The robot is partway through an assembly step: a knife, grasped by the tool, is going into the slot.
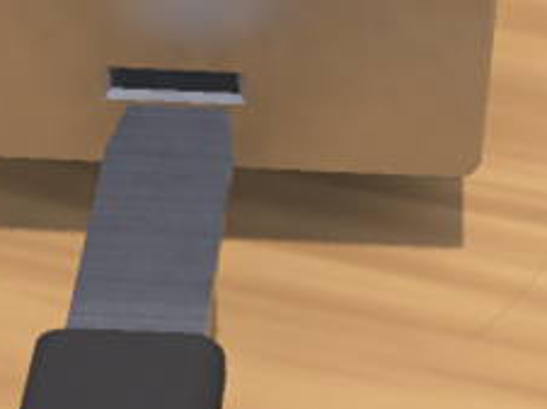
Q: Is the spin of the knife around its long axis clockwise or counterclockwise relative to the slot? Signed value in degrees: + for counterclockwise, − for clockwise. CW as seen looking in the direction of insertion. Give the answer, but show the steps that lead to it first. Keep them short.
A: Across its tip, its midline runs from (128, 107) to (227, 111)
Matched to the slot, that would run from (128, 106) to (227, 111)
So it's rolled about 1° counterclockwise
Answer: +1
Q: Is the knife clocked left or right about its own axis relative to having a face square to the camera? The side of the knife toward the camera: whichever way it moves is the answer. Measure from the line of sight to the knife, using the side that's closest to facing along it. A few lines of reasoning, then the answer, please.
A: Across its tip, its midline runs from (128, 107) to (227, 111)
Square to the camera, that would run from (128, 99) to (227, 119)
So it's rolled about 12° left
Answer: Left
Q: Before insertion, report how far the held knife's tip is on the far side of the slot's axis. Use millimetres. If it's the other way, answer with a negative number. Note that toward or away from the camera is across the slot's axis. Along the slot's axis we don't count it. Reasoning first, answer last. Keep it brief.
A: Tip at (178, 109), slot at (173, 85)
Gap along the axis ≈ 7.7 mm
Pushed straight in, it lands at (185, 67)
Its miss has a component of 20.4 px toward the camera
Scale that way ≈ 6.5 px/mm
Offset = 20.4 / 6.5 = 3.1 mm
Answer: -3.1
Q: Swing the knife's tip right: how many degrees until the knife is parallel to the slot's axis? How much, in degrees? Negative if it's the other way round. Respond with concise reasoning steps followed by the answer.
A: Tip at (178, 109)
30 mm back along its center line: (143, 296)
If it were straight, that would be at (145, 296)
The difference has a component of 1.8 px left
At about 9.75 px/mm, that's 1.8 / 9.75 = 0.2 mm
Its rear end leans asin(0.2 / 30) = 0° that way
Answer: 0
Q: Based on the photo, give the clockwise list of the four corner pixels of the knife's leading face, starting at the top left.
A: (128, 104), (227, 107), (228, 114), (129, 110)
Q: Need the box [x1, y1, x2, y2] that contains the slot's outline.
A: [107, 72, 238, 98]
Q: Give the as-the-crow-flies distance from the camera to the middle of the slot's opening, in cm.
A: 20.2 cm
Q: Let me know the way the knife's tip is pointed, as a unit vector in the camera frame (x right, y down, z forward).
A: [0.03, -0.75, 0.66]
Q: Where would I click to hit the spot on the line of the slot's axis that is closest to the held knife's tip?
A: (165, 127)
